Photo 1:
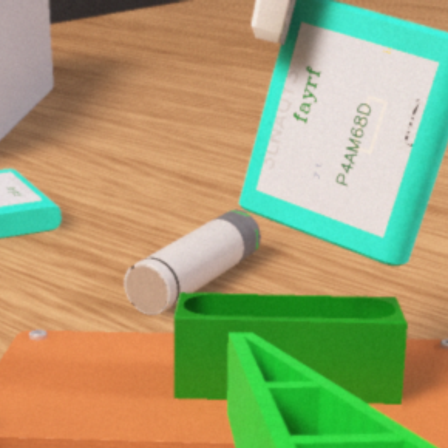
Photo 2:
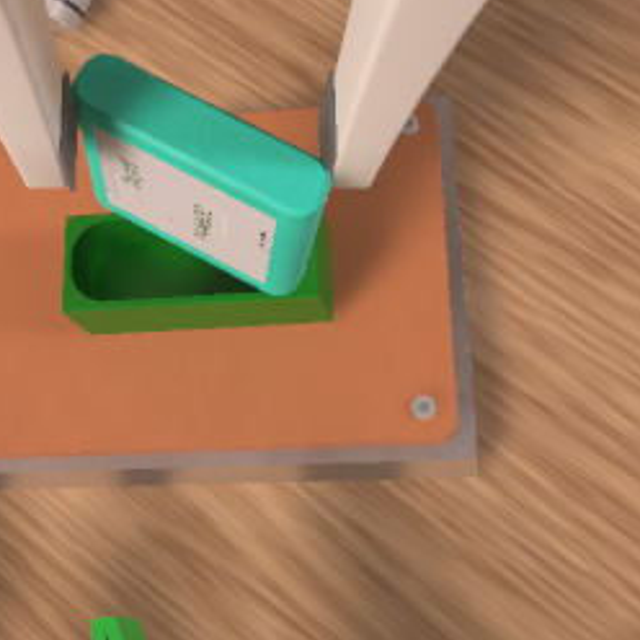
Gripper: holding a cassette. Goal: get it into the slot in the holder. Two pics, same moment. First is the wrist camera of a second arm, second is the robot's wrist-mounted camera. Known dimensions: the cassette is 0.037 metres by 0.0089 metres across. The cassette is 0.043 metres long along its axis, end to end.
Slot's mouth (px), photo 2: [187, 254]
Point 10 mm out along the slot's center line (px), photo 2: [173, 237]
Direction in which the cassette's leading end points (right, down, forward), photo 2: [0.00, 0.34, 0.94]
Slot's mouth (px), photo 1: [288, 306]
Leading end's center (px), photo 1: [320, 234]
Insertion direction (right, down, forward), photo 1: [-0.01, 0.94, 0.35]
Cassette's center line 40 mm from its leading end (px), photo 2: [199, 138]
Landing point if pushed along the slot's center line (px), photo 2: [219, 254]
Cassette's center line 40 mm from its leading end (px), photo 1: [381, 30]
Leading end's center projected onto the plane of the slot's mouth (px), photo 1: [317, 307]

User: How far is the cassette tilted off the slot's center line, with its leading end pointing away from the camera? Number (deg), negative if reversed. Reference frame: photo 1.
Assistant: 0.6
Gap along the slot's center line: 15 mm

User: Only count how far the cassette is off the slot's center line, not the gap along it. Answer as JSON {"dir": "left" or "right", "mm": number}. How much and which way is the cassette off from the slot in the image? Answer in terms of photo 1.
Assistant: {"dir": "right", "mm": 6}

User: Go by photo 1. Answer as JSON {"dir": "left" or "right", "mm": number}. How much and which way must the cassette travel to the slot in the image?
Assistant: {"dir": "left", "mm": 6}

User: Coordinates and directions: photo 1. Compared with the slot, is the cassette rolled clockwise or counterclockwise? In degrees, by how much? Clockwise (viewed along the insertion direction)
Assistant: Clockwise, 28.5°

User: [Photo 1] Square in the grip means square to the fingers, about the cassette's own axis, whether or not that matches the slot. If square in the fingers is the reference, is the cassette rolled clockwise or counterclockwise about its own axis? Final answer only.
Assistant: Clockwise
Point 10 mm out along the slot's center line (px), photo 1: [290, 258]
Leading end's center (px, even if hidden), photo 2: [199, 227]
